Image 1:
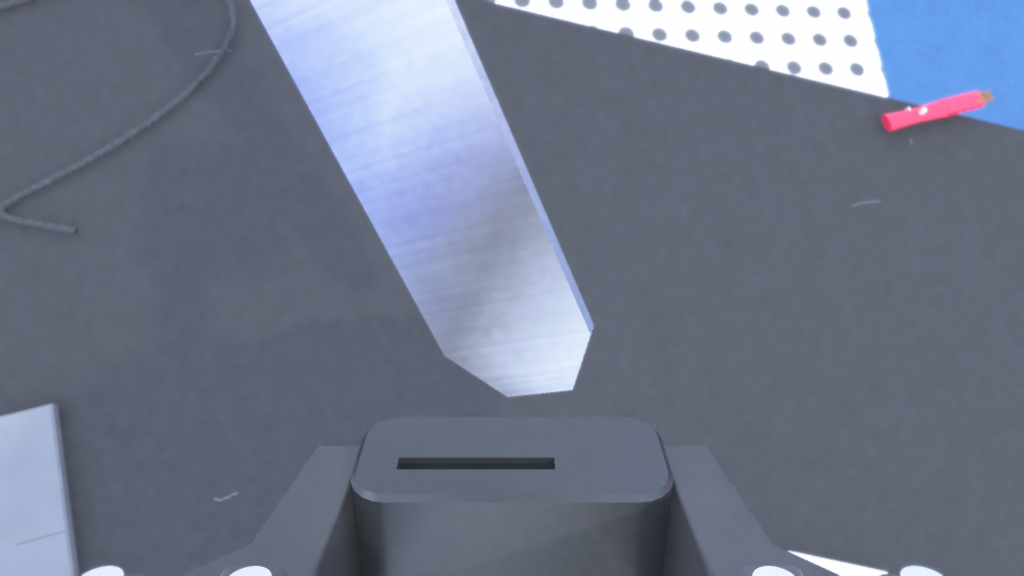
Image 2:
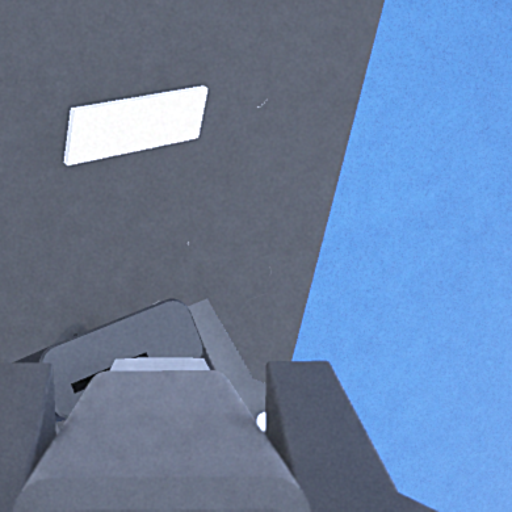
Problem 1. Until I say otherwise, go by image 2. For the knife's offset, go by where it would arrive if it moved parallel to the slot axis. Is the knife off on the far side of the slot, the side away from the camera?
Yes
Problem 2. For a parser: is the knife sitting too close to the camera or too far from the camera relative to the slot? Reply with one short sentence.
It is too far from the camera.
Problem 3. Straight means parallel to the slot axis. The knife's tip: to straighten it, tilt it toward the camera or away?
Toward, by 22°.
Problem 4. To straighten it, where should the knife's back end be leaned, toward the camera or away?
It should be leaned away from the camera.
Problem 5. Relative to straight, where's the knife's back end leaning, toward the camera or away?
It's leaning toward the camera.
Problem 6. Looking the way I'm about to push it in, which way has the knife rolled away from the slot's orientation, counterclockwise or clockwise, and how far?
Clockwise, 21°.
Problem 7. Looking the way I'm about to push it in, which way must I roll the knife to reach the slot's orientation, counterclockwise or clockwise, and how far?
Counterclockwise, 21°.
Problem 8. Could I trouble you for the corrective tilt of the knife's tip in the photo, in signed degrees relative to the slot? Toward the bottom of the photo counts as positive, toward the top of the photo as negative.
+5°
